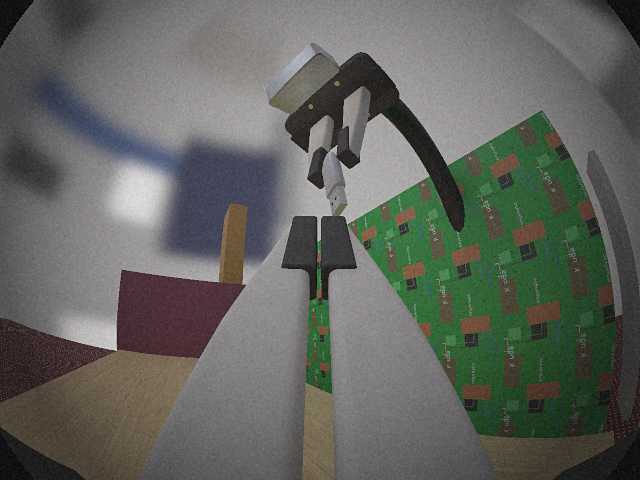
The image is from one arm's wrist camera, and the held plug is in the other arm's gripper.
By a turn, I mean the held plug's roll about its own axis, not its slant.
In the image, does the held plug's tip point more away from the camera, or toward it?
toward

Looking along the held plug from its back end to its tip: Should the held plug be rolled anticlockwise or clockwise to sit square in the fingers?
anticlockwise
